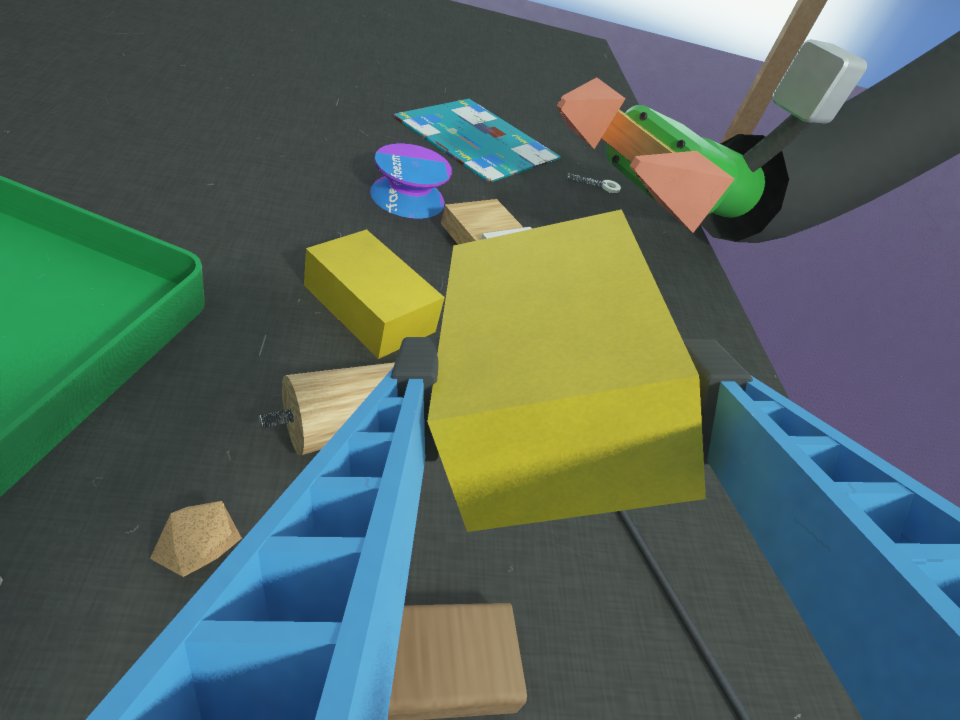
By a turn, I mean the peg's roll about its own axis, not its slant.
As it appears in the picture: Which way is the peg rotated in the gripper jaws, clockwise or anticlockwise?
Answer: anticlockwise

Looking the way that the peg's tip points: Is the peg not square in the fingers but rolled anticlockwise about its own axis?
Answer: yes

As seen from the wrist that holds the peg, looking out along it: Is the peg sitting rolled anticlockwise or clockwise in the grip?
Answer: anticlockwise

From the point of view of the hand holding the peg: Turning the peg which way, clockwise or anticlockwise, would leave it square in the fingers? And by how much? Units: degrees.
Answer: 14° clockwise

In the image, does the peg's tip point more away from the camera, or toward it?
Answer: away
